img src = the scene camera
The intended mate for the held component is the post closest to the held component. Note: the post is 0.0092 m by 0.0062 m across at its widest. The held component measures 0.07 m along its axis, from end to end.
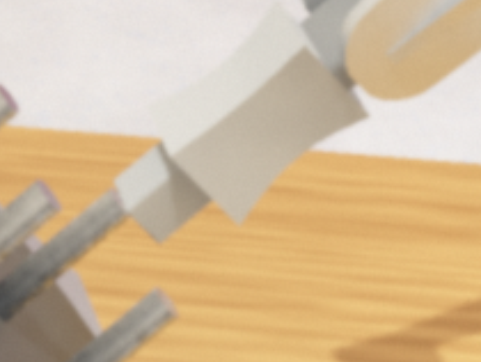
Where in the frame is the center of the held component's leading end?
(136, 212)
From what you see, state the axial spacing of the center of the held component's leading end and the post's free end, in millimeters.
1.8 mm
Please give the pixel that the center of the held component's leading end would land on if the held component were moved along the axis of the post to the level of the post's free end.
(129, 218)
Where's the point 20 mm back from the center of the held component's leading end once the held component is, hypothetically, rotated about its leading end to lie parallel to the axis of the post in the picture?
(212, 148)
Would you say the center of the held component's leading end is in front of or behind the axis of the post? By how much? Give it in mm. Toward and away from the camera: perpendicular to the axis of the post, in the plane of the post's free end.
Hard to tell from this view: probably between 9.0 mm in front and 2.0 mm behind. I'd look again from closer, or from another side.
